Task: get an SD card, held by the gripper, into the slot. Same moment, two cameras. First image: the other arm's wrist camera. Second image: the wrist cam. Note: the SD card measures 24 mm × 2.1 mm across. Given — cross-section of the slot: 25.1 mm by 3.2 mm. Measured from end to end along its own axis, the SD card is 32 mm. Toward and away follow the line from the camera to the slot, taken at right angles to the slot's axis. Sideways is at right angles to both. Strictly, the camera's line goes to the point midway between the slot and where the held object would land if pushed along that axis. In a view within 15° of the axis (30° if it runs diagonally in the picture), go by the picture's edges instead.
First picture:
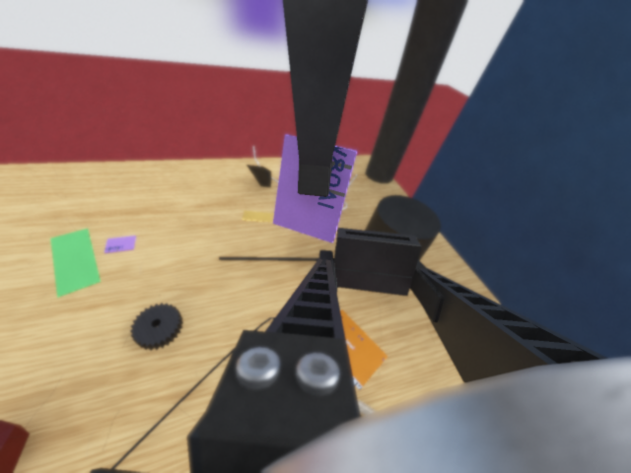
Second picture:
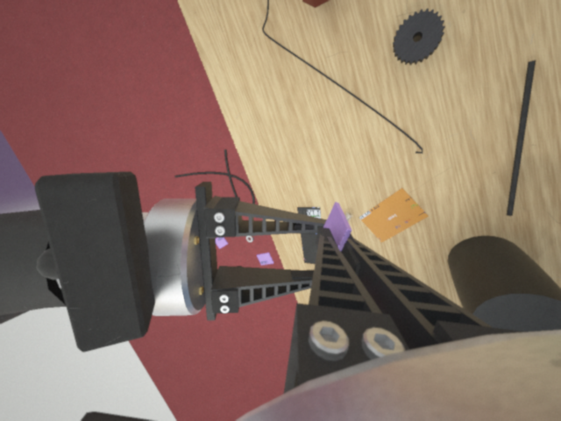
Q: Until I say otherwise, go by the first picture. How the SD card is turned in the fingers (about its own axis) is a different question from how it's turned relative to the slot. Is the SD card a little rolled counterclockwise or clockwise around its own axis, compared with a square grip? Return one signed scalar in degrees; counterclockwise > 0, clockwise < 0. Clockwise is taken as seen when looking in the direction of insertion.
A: -12.4

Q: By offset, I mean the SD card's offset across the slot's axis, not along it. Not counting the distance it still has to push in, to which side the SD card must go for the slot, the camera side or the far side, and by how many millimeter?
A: To the far side, 9.7 mm.

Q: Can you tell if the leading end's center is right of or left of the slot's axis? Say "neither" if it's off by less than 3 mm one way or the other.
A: left

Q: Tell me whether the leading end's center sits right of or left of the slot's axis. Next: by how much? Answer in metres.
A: left, 0.0285 m

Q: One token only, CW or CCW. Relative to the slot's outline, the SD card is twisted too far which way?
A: CW

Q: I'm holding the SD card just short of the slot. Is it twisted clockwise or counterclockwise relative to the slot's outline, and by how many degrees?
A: Clockwise, 12.5 degrees.

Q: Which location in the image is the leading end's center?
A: (302, 232)

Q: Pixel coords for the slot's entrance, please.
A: (377, 235)

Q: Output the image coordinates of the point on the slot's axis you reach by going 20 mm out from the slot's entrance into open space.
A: (387, 185)

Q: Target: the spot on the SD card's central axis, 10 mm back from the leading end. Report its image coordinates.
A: (307, 207)

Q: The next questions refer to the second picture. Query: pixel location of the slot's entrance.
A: (334, 265)

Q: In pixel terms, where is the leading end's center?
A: (328, 220)

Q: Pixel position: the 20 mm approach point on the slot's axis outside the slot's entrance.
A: (341, 284)

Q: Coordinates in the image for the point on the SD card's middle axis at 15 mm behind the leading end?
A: (332, 233)

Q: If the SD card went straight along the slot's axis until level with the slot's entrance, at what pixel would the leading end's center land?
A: (328, 219)

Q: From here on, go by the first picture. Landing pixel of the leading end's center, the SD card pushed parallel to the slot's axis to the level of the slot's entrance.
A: (302, 236)

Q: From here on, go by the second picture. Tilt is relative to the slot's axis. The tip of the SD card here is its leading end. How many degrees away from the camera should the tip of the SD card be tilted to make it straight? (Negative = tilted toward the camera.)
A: 6.1°
